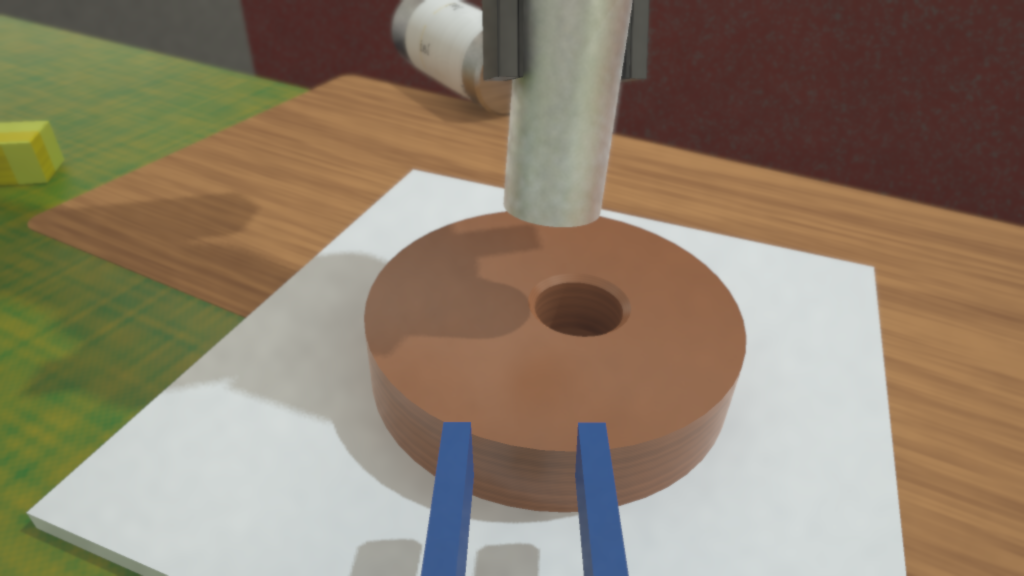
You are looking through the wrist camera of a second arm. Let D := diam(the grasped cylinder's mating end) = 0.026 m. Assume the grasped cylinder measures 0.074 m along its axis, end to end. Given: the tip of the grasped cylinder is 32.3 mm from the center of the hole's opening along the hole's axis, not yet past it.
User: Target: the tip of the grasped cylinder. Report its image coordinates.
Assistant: (551, 207)

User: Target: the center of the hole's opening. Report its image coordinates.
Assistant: (579, 303)

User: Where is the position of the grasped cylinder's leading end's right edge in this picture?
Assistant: (600, 212)

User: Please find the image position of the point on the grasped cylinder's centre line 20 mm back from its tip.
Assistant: (560, 133)

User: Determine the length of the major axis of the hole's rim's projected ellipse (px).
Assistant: 89

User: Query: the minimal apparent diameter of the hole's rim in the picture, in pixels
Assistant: 54

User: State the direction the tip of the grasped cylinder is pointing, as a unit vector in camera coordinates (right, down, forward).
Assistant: [-0.08, 0.87, 0.48]

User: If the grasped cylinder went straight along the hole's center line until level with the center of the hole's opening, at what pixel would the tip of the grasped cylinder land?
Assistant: (544, 302)

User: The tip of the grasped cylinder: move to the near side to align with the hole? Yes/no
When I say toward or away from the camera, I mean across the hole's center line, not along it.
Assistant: No

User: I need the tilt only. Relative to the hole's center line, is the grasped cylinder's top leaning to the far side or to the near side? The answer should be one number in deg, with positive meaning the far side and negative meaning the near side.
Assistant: 8.2

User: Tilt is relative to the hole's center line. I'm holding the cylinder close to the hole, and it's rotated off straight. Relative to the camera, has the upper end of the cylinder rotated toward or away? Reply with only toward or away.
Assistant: away

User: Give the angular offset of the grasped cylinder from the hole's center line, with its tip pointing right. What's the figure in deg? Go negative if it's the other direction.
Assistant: -1.6

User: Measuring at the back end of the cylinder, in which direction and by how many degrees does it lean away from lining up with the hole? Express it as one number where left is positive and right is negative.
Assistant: -1.6°
